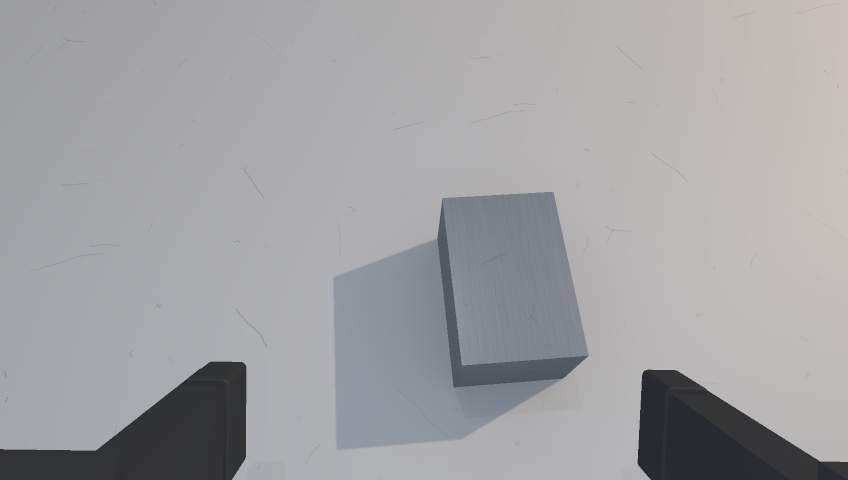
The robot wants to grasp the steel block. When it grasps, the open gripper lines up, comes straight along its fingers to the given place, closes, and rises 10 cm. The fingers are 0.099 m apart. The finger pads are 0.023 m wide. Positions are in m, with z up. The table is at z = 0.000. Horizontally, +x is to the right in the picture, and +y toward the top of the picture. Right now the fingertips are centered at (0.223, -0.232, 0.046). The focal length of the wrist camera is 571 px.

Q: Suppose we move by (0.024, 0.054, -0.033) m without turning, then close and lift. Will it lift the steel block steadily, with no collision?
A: Yes
